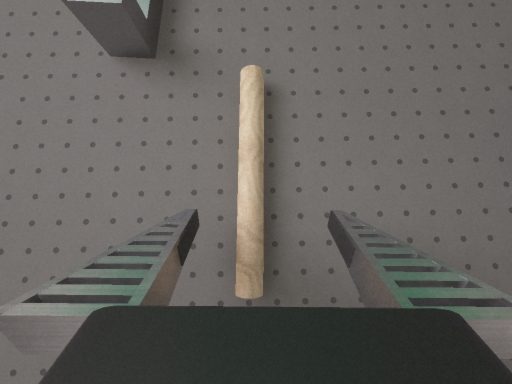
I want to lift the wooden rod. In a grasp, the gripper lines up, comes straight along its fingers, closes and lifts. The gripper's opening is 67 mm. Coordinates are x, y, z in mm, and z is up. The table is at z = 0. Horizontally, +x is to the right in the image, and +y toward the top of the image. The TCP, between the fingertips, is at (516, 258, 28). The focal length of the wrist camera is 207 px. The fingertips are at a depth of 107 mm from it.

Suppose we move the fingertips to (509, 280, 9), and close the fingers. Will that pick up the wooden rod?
Yes

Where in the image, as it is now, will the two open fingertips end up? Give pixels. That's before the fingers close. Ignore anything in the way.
(197, 182) and (304, 183)

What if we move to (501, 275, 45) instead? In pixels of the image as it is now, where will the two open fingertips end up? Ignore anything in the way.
(155, 178) and (304, 179)
